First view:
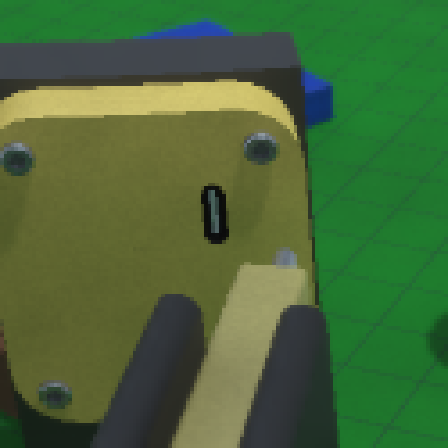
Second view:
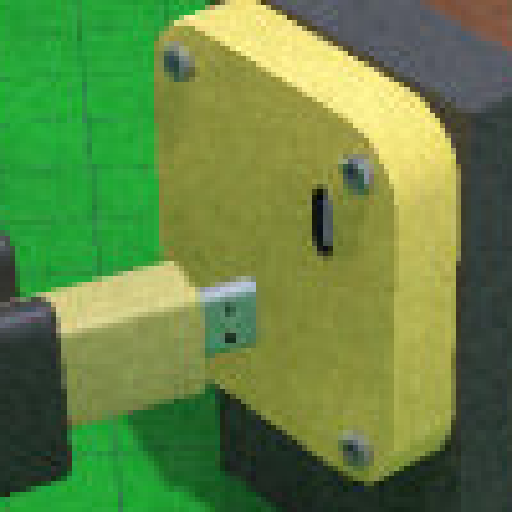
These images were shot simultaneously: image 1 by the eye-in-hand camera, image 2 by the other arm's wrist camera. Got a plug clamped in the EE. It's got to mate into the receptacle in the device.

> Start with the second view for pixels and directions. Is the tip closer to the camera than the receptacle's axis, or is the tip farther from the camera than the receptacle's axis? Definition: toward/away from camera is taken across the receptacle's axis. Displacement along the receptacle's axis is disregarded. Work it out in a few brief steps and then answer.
The second view: tip at (254, 309), receptacle at (322, 222)
The first view: tip at (287, 276), receptacle at (214, 214)
Let g be the gap along the axis, d the offset away from the second view's camera, and s the offset downward in the second view
s ≈ 5.4 mm
In the second view it looks 10.2 mm out along the axis: 0.84 g + 0.54 d - 0.01 s = 10.2
In the first view it looks 7.3 mm across the axis (right is positive): -0.79 d + 0.61 s = 7.3
Solving: g = 15.5 mm, d = -5.1 mm
Final answer: Closer
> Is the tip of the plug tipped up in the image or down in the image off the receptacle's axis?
Down
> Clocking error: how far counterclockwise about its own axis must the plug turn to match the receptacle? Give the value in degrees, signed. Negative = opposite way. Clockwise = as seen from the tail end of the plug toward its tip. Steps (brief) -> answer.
Across its tip, its midline runs from (253, 277) to (256, 341)
Matched to the receptacle, that would run from (253, 277) to (256, 341)
So it's rolled about 0°
Final answer: 0
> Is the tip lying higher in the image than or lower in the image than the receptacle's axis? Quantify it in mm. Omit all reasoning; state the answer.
Lower, 5.4 mm
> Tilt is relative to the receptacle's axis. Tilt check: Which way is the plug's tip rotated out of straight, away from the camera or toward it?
The tip is rotated 14° toward the camera.
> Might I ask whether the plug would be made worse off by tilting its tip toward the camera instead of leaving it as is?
Yes
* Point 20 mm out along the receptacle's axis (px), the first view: (228, 295)
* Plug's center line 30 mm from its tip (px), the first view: (239, 425)
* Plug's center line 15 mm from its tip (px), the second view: (118, 345)
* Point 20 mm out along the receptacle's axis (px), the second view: (176, 289)
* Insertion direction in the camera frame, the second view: [0.69, -0.38, 0.61]
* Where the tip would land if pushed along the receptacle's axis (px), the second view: (367, 257)
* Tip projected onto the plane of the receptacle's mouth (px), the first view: (272, 215)
